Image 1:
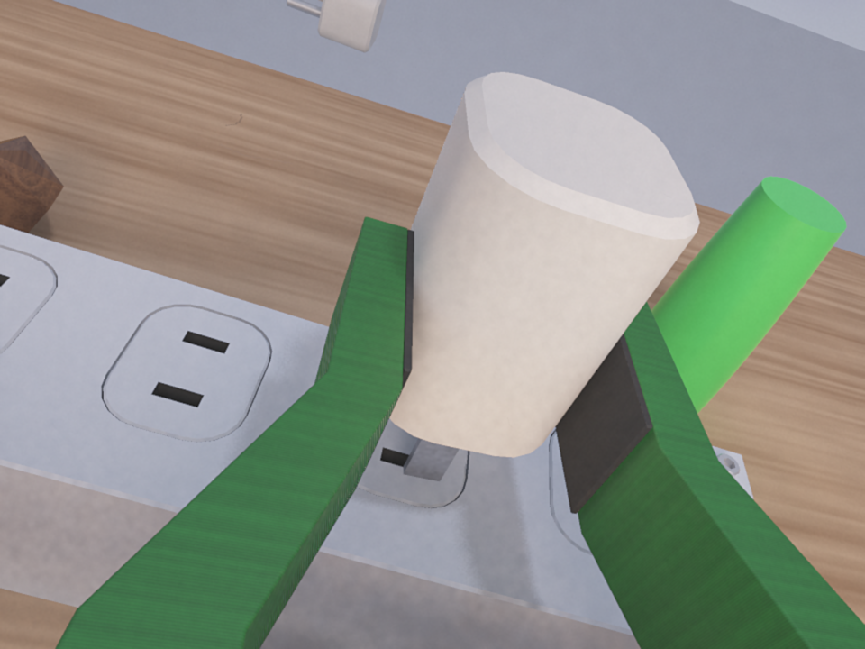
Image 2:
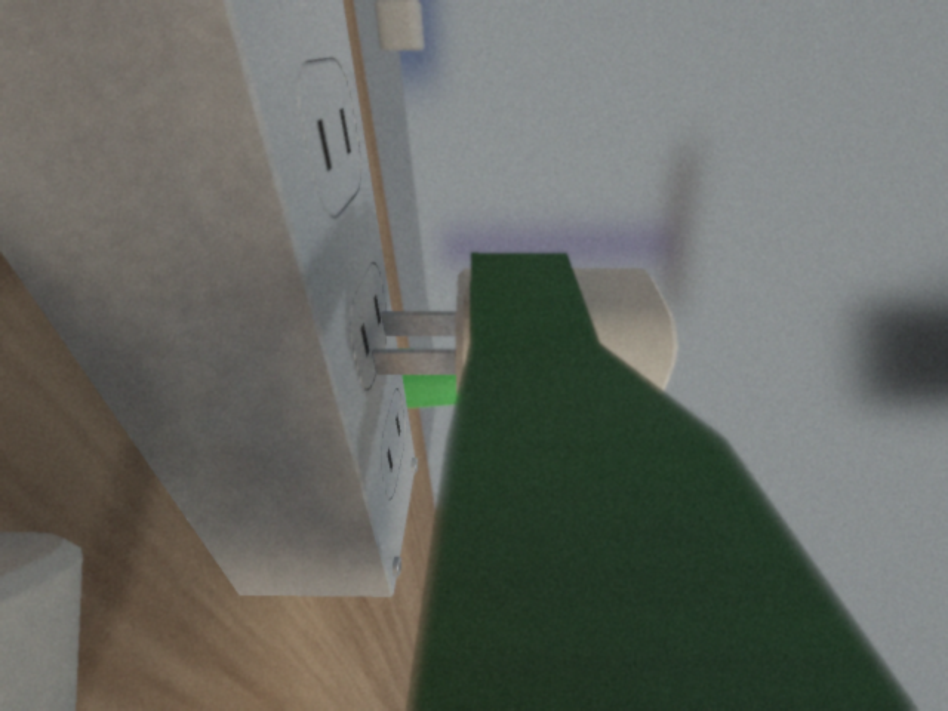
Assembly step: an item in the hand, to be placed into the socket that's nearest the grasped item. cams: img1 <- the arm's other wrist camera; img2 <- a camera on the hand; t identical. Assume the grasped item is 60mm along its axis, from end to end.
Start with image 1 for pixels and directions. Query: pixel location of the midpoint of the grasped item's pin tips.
(420, 444)

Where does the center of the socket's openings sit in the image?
(408, 431)

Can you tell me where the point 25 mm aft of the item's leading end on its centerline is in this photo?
(474, 344)

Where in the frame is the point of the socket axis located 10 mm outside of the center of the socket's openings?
(424, 395)

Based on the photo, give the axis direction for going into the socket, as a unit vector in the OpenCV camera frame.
[-0.30, 0.69, 0.66]

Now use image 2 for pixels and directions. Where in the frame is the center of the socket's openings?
(371, 324)

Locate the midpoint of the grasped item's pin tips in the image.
(378, 341)

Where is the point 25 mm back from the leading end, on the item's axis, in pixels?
(491, 341)

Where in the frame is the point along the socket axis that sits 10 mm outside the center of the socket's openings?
(415, 324)

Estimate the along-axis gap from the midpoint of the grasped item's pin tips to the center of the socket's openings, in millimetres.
2.1

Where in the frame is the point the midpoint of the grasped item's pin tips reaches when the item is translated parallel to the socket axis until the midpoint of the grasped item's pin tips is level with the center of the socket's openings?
(369, 342)

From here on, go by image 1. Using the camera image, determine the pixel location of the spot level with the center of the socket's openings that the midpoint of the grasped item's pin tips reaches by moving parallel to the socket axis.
(417, 451)

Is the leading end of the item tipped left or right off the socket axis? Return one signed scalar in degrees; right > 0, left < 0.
-1

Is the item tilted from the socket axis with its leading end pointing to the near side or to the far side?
near side

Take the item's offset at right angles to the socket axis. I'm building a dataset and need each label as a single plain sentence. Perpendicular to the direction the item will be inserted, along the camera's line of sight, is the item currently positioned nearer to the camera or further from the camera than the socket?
It is positioned nearer to the camera.

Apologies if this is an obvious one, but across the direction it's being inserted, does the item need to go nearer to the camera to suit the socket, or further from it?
further

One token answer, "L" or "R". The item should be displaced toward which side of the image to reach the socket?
L

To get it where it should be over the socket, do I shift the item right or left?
left

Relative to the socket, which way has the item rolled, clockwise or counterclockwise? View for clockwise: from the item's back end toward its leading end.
counterclockwise

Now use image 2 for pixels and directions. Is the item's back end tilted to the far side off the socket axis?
yes

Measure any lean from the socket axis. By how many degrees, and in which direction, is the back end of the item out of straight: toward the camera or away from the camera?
2°, away from the camera
